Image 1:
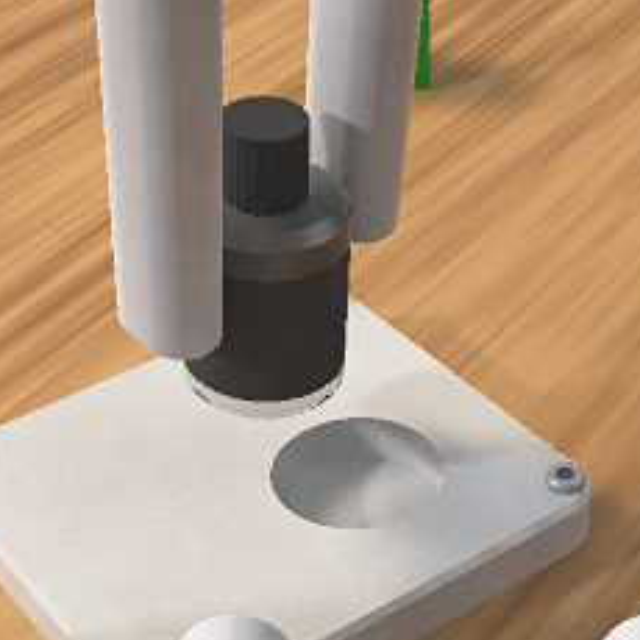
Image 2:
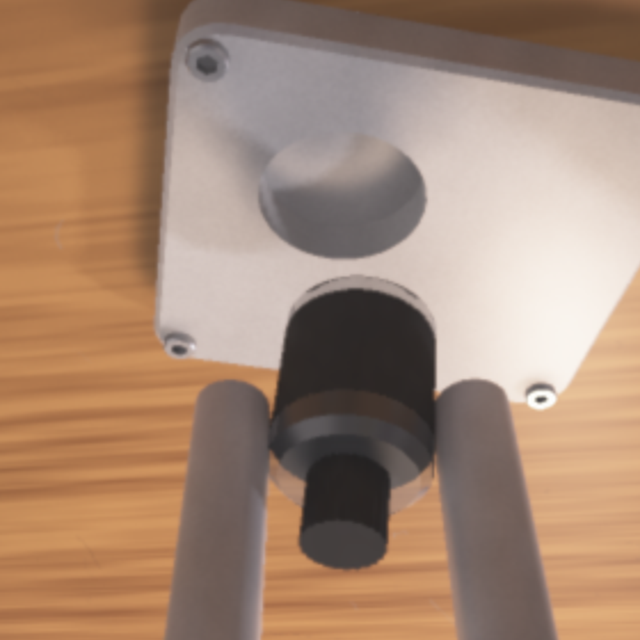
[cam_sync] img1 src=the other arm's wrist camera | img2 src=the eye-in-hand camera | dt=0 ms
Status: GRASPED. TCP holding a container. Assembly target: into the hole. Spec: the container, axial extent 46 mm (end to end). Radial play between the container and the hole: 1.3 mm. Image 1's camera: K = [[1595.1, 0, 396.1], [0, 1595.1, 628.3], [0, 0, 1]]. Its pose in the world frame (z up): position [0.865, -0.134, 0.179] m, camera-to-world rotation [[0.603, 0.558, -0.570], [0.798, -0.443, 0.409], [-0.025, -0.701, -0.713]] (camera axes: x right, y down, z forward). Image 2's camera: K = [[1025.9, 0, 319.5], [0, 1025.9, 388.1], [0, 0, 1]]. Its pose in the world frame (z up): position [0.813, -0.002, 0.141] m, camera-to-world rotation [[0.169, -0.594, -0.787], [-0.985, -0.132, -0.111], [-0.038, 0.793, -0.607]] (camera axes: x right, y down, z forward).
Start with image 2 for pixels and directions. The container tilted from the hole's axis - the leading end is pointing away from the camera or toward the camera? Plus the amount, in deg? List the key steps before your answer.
If it were straight, the container would be seen about 49° from end-on
It's seen about 45° from end-on
Its back end leans 49 - 45 = 4° toward the camera, so its leading end points away from the camera
=> away, 4 deg

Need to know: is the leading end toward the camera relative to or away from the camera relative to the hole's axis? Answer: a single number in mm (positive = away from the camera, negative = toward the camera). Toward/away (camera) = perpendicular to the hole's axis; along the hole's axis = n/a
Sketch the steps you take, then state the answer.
Image 2: leading end at (361, 323), hole at (342, 199)
Image 1: leading end at (264, 376), hole at (357, 471)
Let g be the gap along the axis, d the offset away from image 2's camera, and s the offset to the right in image 2
s ≈ 3.9 mm
In image 2 it looks 21.1 mm out along the axis: 0.67 g + 0.74 d - 0.01 s = 21.1
In image 1 it looks -14.3 mm across the axis (right is positive): -0.7 d - 0.72 s = -14.3
Solving: g = 13.4 mm, d = 16.4 mm
=> +16.4

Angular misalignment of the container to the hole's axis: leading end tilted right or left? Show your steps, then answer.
Leading end at (361, 323)
30 mm back along its center line: (350, 459)
If it were straight, that would be at (359, 468)
The difference has a component of 9.4 px left
At about 6.42 px/mm, that's 9.4 / 6.42 = 1.5 mm
Its back end leans asin(1.5 / 30) = 3° that way, so its leading end points right
=> right
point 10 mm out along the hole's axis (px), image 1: (354, 423)
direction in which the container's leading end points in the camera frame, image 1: [-0.06, 0.69, 0.72]
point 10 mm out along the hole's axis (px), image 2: (340, 241)
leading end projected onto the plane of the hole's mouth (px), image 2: (362, 268)
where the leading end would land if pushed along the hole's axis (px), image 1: (270, 441)

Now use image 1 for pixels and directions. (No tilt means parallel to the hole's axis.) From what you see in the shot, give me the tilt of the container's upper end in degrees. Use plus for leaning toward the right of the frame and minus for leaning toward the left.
5°

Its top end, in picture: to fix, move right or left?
left

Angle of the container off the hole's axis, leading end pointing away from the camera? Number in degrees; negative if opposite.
+1
